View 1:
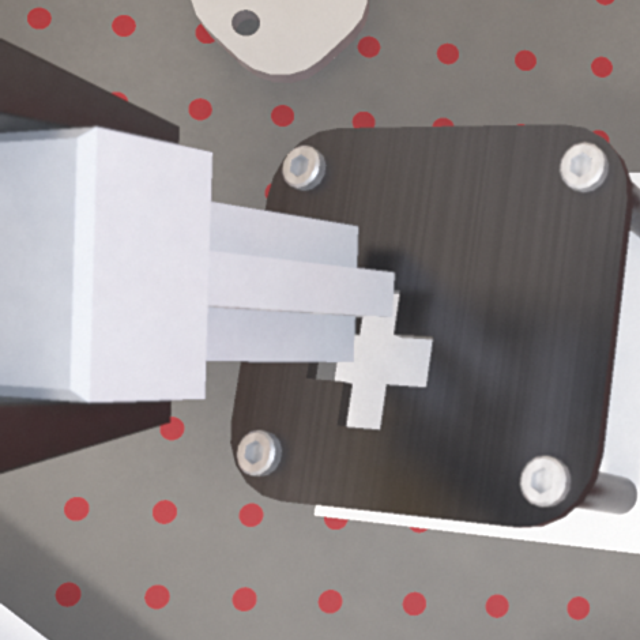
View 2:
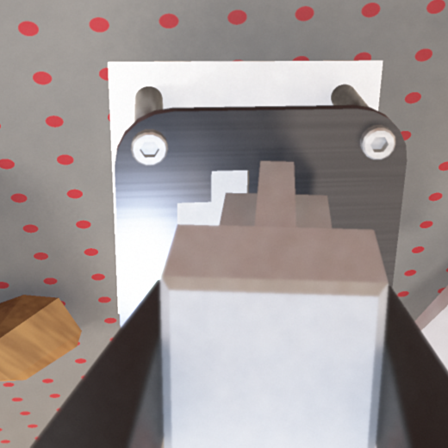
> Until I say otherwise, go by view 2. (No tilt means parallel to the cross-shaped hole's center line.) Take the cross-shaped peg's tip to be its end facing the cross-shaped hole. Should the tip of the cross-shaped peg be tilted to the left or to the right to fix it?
The tip should be tilted to the left.
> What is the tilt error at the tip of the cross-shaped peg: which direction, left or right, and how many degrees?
Right, 8°
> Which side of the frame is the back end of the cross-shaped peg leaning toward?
Left
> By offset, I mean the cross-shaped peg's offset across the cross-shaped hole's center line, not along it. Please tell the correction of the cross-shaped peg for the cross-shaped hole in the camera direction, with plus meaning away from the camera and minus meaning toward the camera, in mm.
+1.0 mm
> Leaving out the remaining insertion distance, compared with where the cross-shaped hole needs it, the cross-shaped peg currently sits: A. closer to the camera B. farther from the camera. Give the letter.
A
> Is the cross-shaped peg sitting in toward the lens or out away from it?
in
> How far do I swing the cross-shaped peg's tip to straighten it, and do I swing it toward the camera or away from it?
7°, toward the camera
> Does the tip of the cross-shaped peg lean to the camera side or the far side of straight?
It leans to the far side, by 7°.
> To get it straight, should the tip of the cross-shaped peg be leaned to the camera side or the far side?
Lean it 7° to the camera side.
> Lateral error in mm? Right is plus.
7.7 mm
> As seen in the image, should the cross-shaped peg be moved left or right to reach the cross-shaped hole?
Left
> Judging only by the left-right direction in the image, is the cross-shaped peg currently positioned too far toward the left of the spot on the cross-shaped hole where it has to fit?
No
